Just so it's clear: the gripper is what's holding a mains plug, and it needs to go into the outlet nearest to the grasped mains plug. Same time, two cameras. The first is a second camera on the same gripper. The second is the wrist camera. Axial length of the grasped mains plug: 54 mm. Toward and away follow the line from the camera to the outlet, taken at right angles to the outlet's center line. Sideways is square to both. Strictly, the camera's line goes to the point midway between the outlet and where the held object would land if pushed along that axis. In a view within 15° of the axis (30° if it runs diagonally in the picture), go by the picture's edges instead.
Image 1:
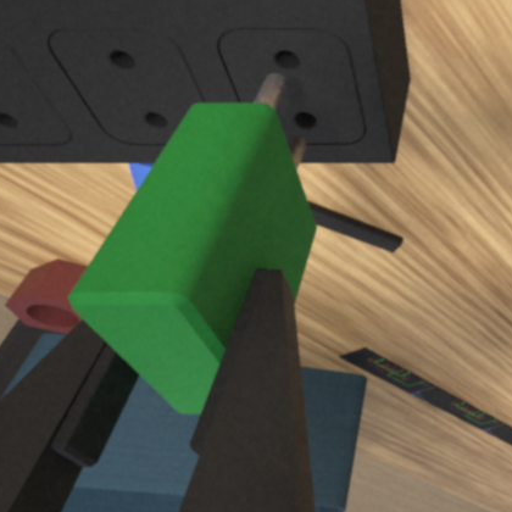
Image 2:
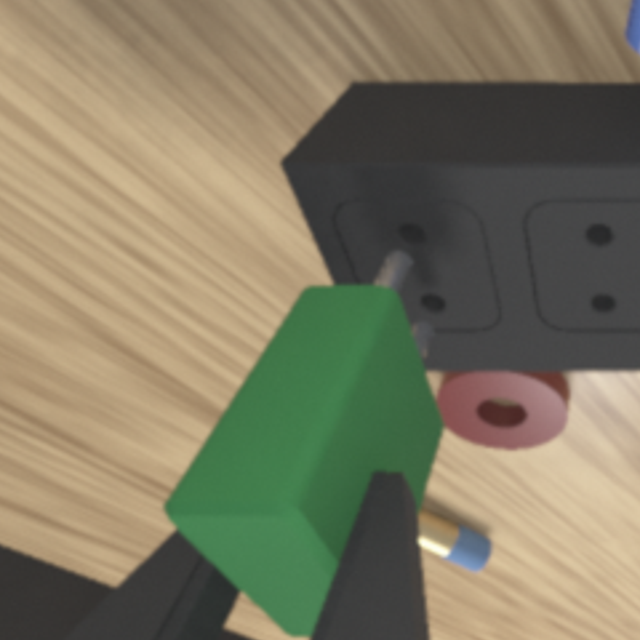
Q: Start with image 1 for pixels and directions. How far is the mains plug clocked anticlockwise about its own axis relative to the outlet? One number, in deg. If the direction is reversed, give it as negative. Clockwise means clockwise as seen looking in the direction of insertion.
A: 0.0
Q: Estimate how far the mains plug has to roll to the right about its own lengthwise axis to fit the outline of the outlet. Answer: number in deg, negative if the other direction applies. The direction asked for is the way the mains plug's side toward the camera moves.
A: 0.0
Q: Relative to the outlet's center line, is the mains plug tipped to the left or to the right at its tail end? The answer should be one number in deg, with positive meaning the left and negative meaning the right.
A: -0.1
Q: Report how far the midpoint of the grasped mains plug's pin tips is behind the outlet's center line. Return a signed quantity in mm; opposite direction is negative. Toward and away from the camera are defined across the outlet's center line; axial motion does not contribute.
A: -0.1
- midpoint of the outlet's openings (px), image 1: (296, 92)
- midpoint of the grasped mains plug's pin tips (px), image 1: (288, 111)
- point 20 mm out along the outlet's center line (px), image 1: (268, 156)
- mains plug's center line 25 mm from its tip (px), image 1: (248, 203)
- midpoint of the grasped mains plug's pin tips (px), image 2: (412, 294)
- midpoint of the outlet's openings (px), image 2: (422, 271)
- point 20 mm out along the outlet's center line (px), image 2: (391, 344)
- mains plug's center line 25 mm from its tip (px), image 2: (367, 398)
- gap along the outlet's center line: 6.7 mm
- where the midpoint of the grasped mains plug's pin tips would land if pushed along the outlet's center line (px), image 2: (422, 271)
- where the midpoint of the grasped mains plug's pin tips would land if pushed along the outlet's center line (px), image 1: (296, 91)
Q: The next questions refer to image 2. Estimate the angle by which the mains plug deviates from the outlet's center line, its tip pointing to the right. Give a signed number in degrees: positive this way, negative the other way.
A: 0.1
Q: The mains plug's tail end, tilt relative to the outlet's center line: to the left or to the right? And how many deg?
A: 0.1° left
